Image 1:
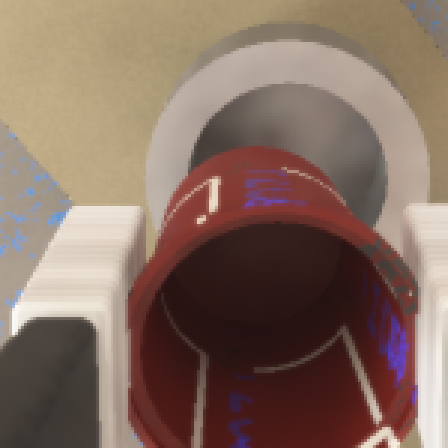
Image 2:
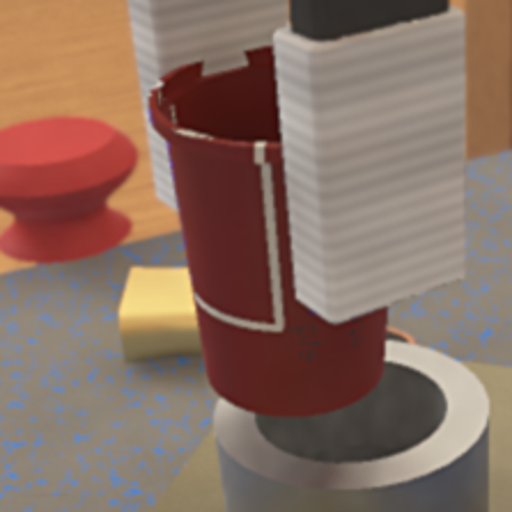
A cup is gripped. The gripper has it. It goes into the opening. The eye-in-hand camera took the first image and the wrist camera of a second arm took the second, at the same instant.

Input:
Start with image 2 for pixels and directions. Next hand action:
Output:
Tilt the cup's rear end 2° left and 3° farther from the camera, pivoting on its tip. Move the cup 7.4 mm right and 1.0 mm closer to the camera. Then slide it straight in.
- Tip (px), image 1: (255, 238)
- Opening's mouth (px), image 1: (288, 180)
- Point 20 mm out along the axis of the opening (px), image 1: (289, 223)
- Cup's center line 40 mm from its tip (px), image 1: (276, 356)
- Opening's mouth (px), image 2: (350, 407)
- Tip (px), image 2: (295, 364)
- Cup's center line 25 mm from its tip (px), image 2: (287, 205)
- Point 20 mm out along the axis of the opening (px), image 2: (342, 284)
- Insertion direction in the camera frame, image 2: [0.06, 0.84, 0.54]
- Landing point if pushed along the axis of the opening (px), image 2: (299, 407)
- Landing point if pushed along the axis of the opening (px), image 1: (256, 222)
